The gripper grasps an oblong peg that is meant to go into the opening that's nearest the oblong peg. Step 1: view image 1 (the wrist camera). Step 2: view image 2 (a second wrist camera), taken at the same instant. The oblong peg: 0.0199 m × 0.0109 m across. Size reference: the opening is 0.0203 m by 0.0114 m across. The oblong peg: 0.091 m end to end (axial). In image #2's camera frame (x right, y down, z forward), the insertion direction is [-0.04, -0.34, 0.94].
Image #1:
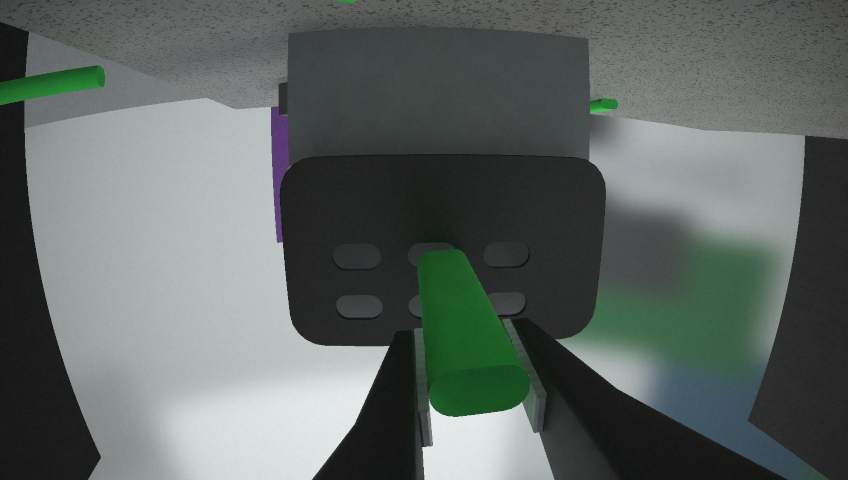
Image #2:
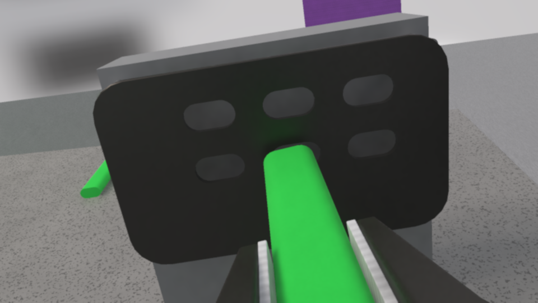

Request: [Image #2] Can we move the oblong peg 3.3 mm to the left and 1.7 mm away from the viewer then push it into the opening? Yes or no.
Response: No. That move goes the wrong way. Turn the oblong peg 4.8° clockwise, as seen from its back end. Shift the oblong peg 3.3 mm to the right and 1.7 mm away from the viewer. Then guide it straight in.
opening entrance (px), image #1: (432, 256)
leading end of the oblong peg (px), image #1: (442, 263)
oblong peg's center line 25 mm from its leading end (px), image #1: (448, 283)
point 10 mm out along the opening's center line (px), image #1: (434, 262)
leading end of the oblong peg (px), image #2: (288, 161)
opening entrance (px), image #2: (296, 156)
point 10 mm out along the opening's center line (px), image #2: (299, 166)
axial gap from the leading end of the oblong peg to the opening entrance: 6.3 mm
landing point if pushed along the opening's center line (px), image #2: (287, 155)
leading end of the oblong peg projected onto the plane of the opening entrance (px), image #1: (440, 259)
